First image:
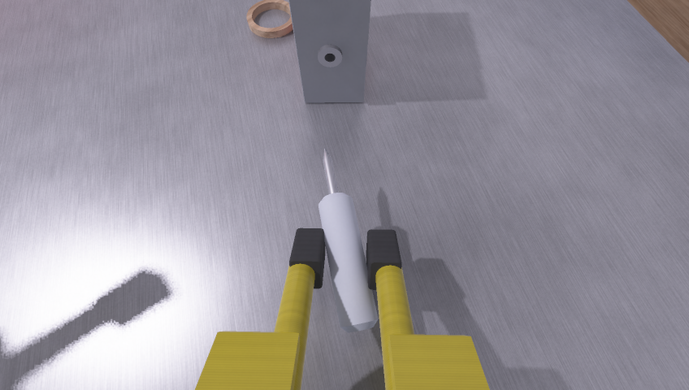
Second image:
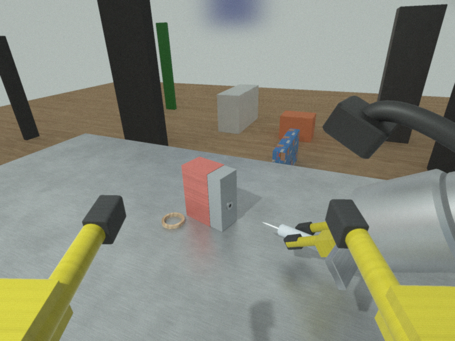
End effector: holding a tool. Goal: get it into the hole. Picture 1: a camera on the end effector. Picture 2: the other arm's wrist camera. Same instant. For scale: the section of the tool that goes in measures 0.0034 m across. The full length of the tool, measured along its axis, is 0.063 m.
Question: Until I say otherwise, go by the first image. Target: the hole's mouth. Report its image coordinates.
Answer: (330, 57)
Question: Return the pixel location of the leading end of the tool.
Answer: (325, 148)
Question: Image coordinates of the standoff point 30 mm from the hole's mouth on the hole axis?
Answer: (329, 114)
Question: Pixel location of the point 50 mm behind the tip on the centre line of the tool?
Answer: (352, 287)
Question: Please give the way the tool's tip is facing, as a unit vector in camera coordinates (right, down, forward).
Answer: [-0.19, -0.93, 0.32]
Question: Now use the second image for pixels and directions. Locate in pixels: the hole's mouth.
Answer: (230, 205)
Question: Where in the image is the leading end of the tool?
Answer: (261, 222)
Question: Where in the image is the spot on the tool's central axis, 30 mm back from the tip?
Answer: (289, 232)
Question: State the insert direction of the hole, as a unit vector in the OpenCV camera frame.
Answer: [-0.78, -0.26, 0.57]
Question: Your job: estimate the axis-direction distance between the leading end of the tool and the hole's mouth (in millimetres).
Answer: 44.0 mm
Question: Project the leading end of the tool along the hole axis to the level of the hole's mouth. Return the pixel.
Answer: (229, 207)
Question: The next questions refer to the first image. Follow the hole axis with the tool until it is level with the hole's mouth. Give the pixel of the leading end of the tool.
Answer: (326, 61)
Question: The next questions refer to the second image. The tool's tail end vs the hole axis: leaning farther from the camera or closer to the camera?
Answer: Farther
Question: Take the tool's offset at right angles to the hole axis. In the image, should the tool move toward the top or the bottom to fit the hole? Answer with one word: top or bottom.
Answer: top
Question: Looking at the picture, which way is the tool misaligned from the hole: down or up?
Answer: Down
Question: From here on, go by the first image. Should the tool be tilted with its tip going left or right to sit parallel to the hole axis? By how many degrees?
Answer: Right, 11°
